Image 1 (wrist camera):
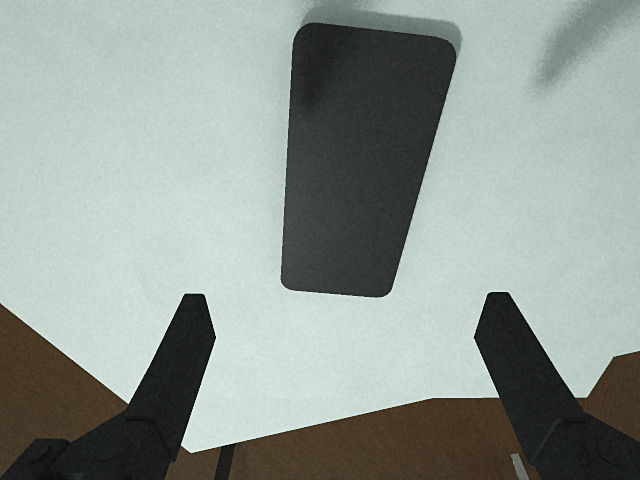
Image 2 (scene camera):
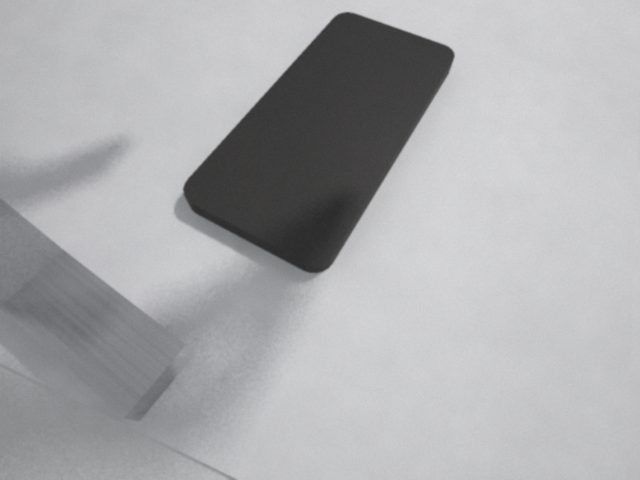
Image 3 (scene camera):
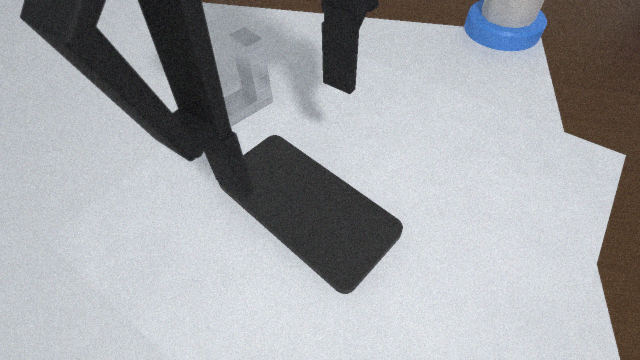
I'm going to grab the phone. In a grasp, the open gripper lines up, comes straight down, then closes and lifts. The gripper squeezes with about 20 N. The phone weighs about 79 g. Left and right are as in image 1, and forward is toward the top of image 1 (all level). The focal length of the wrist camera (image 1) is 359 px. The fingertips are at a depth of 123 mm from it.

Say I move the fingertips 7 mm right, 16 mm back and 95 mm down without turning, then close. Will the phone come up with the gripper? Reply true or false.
true
